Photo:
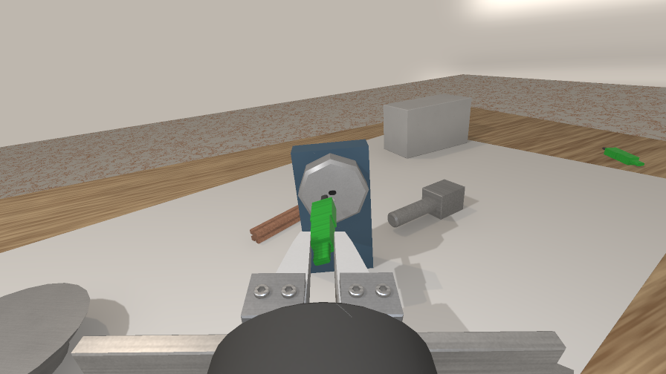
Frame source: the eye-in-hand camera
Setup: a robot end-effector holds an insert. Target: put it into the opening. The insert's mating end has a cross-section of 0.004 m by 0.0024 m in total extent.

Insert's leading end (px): (324, 196)
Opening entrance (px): (332, 192)
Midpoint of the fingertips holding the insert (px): (322, 243)
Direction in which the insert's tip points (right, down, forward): [0.01, -0.47, 0.89]
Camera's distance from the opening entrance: 18.1 cm
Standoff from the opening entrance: 6 mm
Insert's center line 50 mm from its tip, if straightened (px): (325, 250)
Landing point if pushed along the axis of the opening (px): (324, 192)
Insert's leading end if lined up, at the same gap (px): (332, 197)
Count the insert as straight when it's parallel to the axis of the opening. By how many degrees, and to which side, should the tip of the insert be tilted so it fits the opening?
1.7° to the left
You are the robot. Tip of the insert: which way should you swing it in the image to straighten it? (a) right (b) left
b
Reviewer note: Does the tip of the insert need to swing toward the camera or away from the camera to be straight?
The tip needs to swing 2.9° away from the camera.
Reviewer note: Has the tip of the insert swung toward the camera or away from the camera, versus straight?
The tip has swung 2.9° toward the camera.
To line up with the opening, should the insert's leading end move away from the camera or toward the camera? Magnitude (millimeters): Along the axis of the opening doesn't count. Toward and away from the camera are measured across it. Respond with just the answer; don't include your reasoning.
Away, 1 mm
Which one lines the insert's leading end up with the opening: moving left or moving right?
Right
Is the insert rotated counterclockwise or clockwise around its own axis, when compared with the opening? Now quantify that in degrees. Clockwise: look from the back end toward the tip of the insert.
Unclear from this view: probably between 13.0° clockwise and 24.0° counterclockwise. A closer look or another angle would help.
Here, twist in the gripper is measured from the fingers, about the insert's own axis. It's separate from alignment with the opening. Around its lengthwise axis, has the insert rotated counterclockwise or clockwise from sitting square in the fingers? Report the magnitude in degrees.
Unclear from this view: probably between 4.0° counterclockwise and 42.0° counterclockwise. I'd look again from closer, or from another side.
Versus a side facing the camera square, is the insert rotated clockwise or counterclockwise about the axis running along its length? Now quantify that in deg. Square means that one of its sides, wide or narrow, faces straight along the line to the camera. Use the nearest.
Unclear from this view: somewhere between 10.0° counterclockwise and 47.0° counterclockwise. A closer look or another angle would help.
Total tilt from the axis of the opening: 3.4°
